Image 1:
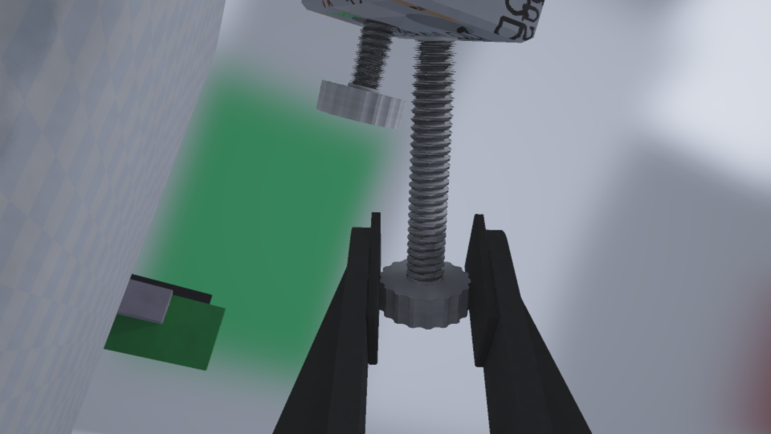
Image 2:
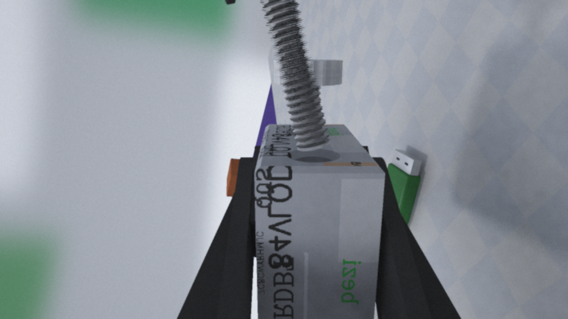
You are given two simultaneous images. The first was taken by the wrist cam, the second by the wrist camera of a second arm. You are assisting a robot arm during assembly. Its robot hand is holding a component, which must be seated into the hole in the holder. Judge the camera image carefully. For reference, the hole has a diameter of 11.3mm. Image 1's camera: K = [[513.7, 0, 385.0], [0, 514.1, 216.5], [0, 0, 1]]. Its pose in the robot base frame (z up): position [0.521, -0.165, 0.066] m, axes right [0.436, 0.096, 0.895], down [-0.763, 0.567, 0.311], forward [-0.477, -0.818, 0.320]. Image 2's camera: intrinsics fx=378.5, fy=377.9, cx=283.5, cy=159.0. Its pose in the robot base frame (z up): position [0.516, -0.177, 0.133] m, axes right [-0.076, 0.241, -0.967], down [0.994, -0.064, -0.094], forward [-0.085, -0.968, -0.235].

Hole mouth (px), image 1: (439, 24)
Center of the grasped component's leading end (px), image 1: (435, 35)
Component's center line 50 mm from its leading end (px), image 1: (426, 246)
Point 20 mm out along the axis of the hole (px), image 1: (416, 115)
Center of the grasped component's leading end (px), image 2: (314, 146)
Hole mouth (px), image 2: (313, 155)
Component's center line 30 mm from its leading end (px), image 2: (288, 39)
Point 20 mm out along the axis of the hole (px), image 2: (315, 84)
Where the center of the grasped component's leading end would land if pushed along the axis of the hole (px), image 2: (313, 154)
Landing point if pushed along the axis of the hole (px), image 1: (438, 23)
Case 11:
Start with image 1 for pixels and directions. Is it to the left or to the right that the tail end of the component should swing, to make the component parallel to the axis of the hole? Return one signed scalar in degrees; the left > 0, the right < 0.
12
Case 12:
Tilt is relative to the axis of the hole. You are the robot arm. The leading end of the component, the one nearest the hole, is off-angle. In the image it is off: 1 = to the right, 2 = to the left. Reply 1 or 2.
2
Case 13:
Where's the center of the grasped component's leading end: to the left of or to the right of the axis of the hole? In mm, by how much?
Left, 0.3 mm
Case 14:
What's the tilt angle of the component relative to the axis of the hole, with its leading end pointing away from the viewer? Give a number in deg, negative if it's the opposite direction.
-7
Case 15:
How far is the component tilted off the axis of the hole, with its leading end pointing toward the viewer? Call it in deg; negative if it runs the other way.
7
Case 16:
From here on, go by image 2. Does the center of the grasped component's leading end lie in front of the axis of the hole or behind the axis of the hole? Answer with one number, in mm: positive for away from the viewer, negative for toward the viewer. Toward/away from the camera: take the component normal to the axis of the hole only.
0.3
